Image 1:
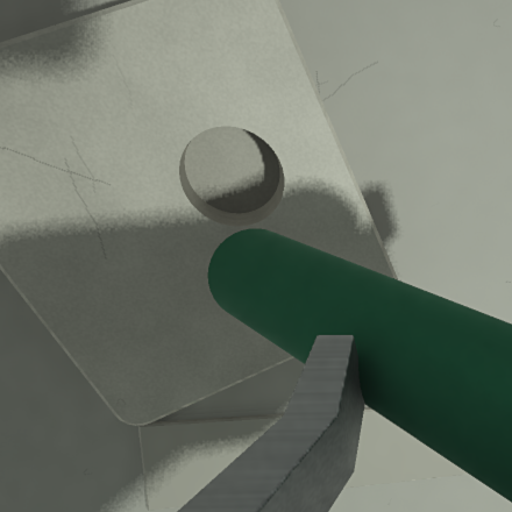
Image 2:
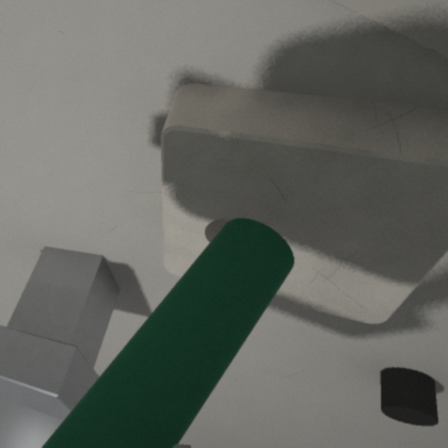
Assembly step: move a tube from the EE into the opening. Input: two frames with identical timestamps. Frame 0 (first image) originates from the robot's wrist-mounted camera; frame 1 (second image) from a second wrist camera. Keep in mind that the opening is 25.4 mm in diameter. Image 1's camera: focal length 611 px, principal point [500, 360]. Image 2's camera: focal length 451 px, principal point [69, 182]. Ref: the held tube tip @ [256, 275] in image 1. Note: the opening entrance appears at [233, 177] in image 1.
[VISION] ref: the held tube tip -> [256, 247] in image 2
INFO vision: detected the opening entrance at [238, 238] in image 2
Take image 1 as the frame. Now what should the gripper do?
Swing the tube's back end 21 deg to the left, pivoting on its tip. Move the tube 1.8 mm to the left and 22.1 mm toward the top of the picture. Then guide it straight in.
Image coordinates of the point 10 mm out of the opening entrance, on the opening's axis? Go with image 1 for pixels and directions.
[233, 182]
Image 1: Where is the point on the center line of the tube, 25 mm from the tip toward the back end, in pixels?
[301, 298]
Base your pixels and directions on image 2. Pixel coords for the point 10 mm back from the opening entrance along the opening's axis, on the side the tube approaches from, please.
[234, 260]
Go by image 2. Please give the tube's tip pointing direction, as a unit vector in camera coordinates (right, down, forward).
[0.67, -0.56, 0.49]
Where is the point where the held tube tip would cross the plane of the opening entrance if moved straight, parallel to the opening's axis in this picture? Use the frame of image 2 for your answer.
[262, 207]
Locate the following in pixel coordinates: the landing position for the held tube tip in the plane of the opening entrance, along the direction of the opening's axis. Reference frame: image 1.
[254, 259]
